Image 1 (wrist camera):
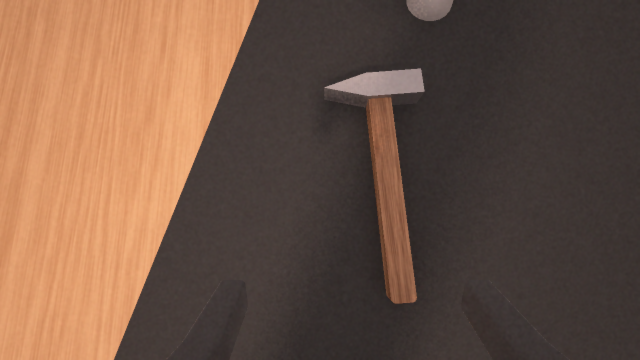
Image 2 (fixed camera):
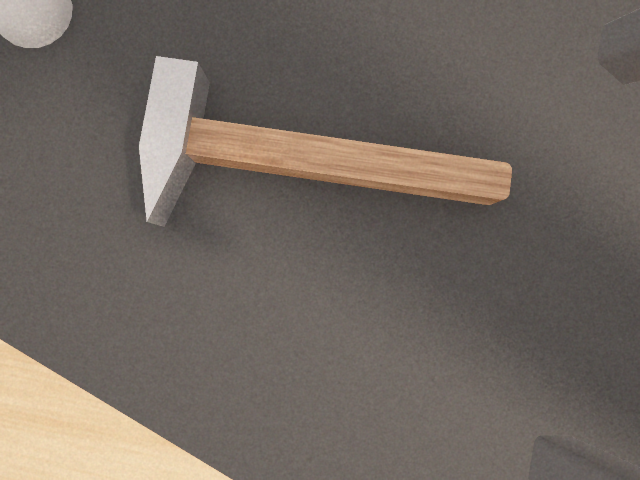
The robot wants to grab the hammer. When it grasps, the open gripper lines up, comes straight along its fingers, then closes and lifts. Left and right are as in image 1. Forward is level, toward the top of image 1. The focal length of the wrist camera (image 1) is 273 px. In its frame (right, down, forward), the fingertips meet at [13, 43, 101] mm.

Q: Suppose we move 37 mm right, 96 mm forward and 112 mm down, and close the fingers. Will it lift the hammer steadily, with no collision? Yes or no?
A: Yes

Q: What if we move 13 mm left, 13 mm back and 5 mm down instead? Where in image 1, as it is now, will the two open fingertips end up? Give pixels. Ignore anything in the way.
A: [216, 327] and [425, 328]

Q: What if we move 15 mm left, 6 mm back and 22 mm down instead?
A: [226, 297] and [404, 297]

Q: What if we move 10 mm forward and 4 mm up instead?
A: [244, 269] and [465, 269]

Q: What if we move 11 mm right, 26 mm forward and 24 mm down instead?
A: [287, 226] and [455, 226]
